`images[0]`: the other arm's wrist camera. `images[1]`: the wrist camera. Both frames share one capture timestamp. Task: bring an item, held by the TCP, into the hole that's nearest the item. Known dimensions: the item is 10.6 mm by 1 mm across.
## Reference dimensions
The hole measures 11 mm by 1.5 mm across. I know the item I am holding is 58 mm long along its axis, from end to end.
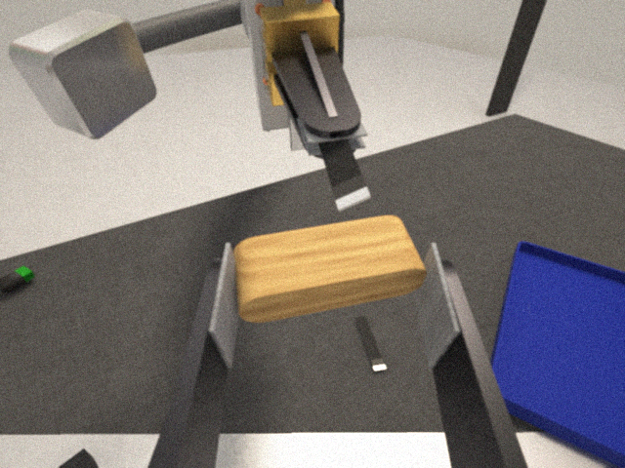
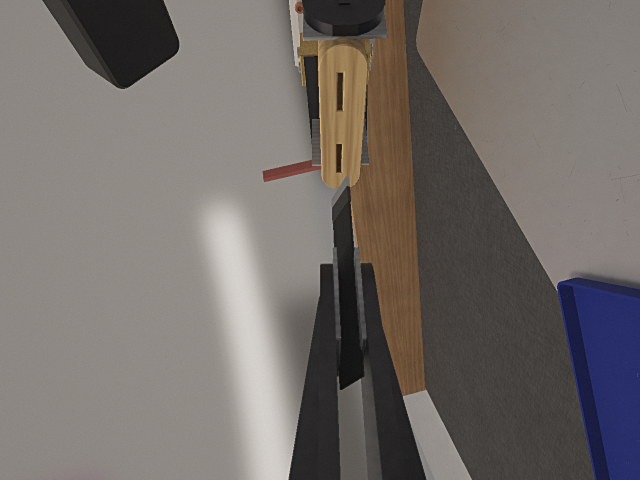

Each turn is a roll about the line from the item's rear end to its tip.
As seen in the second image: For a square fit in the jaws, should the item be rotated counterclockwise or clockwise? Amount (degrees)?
24 degrees counterclockwise
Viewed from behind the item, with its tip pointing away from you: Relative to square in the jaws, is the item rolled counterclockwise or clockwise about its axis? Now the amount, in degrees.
24 degrees clockwise
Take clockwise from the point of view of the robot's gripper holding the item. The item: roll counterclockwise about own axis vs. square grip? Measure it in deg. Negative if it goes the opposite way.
-24
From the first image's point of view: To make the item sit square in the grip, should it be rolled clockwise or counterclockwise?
clockwise
